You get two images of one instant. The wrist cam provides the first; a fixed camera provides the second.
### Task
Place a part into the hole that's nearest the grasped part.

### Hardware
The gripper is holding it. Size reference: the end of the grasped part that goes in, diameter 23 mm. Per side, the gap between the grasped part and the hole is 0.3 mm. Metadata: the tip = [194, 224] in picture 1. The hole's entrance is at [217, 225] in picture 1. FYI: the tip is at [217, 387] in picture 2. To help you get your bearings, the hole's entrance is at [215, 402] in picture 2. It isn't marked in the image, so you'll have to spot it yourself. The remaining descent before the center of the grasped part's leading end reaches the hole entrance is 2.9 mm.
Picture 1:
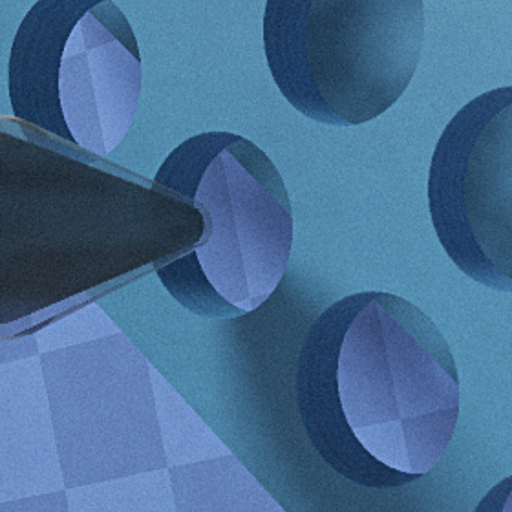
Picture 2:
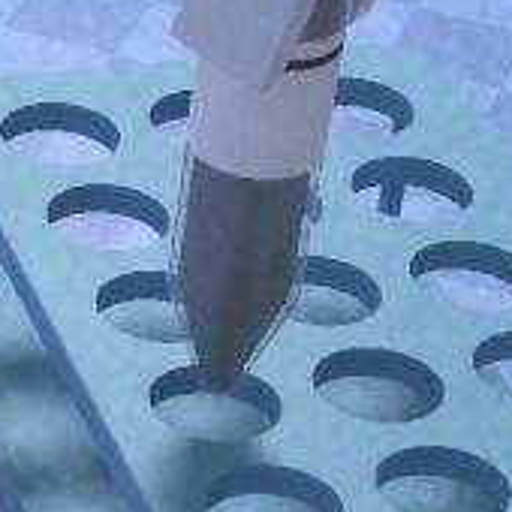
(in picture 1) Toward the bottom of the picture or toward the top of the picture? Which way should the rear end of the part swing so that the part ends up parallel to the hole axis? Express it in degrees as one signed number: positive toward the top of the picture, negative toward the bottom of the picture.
0
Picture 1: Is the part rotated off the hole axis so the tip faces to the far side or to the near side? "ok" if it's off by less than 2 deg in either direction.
ok
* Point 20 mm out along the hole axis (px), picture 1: [40, 227]
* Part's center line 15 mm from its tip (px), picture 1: [61, 226]
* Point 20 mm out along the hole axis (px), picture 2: [230, 305]
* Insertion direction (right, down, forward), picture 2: [-0.05, 0.72, 0.70]
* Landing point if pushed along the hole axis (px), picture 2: [215, 401]
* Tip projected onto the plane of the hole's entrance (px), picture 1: [216, 224]
